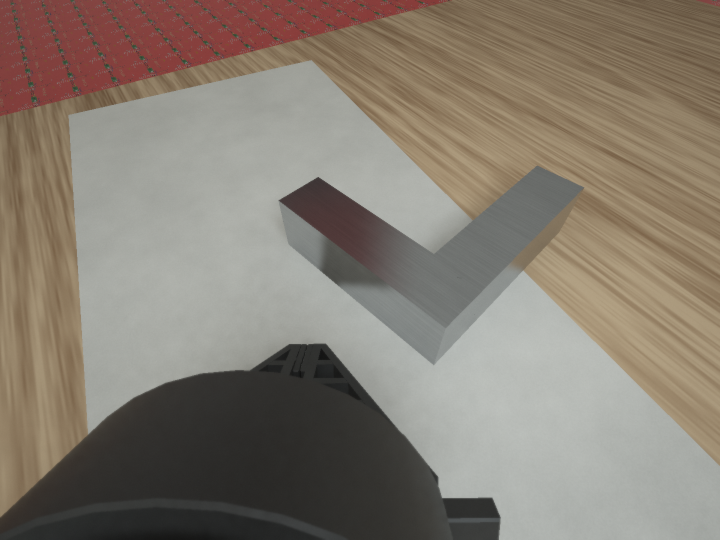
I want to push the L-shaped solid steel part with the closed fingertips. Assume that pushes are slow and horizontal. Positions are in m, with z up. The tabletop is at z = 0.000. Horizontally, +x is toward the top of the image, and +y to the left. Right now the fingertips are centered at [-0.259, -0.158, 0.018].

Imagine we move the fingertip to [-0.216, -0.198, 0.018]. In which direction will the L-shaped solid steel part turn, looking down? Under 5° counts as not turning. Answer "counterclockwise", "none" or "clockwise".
none
